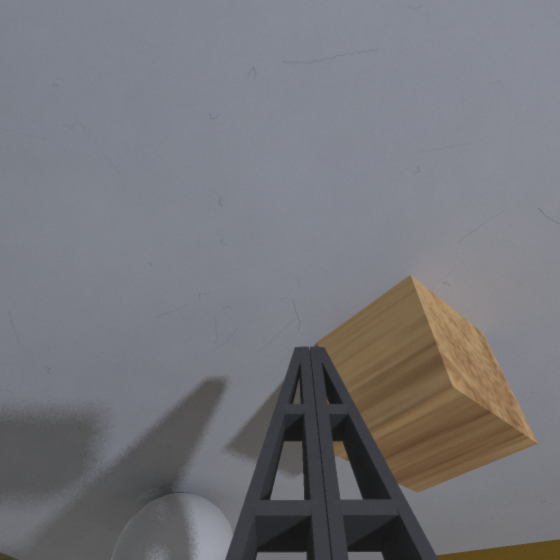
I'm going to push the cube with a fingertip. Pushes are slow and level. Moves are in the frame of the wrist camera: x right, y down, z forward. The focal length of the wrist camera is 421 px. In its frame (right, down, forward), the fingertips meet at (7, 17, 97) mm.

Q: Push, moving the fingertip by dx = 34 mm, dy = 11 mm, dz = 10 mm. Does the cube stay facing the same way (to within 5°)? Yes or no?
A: No

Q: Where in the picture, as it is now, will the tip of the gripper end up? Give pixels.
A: (439, 390)

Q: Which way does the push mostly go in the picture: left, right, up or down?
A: right

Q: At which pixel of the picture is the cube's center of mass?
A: (414, 386)

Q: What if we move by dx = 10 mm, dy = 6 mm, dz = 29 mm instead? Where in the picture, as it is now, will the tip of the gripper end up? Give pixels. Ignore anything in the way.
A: (335, 357)

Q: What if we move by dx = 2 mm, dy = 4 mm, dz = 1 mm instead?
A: (319, 367)
